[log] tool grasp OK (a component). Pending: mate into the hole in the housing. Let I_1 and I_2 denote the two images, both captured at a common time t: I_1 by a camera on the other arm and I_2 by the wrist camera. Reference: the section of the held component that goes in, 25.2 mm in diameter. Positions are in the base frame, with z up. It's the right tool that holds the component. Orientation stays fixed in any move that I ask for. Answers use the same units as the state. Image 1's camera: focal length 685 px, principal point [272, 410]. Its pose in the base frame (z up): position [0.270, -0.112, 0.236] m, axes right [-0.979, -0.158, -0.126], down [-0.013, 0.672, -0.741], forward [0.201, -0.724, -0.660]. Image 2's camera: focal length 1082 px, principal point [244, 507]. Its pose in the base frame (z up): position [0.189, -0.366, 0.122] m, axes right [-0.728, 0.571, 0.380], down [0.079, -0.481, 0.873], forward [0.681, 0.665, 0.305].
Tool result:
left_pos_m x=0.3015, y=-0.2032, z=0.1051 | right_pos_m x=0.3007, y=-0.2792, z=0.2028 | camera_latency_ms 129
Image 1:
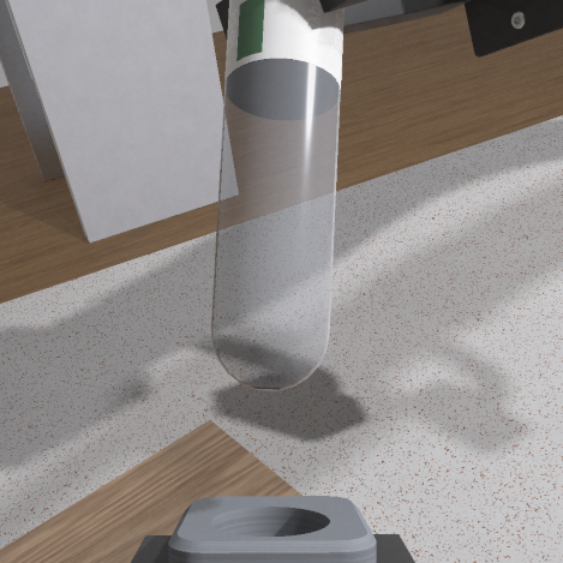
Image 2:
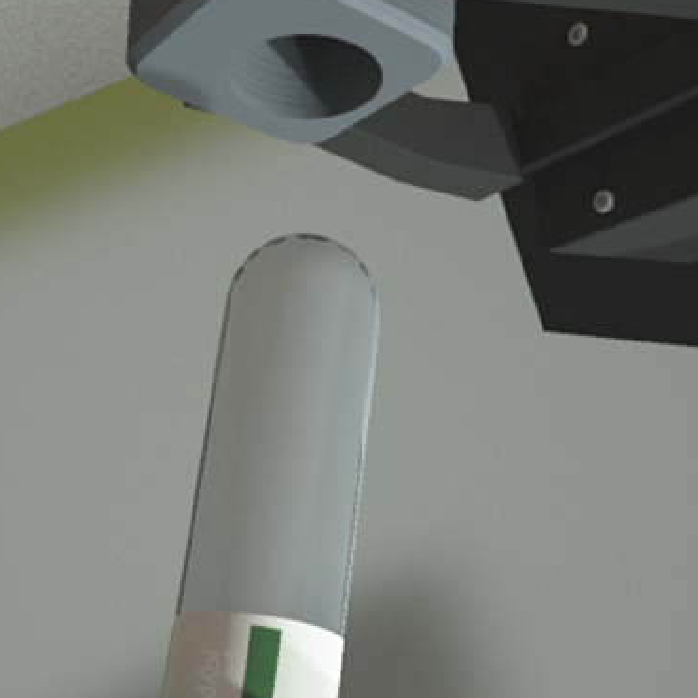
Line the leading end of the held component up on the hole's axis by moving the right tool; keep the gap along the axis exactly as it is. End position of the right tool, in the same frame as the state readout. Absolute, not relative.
x=0.3008, y=-0.2814, z=0.2012
